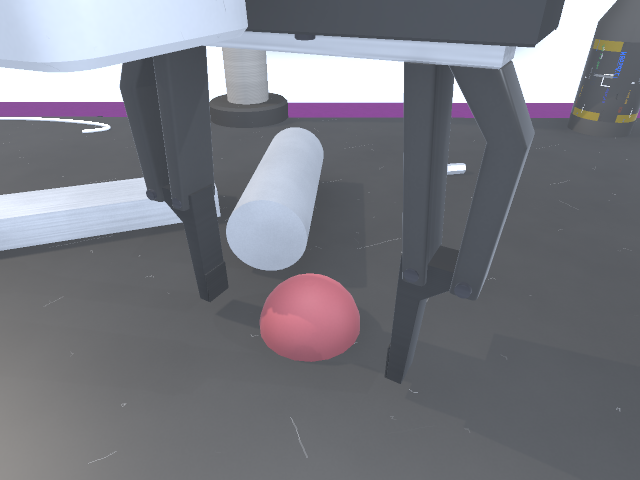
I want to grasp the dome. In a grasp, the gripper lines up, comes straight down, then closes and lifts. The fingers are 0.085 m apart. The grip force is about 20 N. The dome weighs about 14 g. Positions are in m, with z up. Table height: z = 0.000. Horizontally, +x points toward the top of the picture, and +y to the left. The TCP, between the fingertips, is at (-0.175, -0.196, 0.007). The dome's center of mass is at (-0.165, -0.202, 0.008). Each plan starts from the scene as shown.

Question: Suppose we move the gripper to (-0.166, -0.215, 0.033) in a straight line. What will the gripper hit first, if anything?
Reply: Nothing

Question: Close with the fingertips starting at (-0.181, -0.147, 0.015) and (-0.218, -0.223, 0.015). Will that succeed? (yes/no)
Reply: no

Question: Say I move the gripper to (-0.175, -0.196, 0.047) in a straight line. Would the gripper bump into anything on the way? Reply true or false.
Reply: false

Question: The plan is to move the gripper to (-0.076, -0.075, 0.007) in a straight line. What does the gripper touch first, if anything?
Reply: The dome

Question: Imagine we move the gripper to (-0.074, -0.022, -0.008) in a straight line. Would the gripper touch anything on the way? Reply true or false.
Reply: true
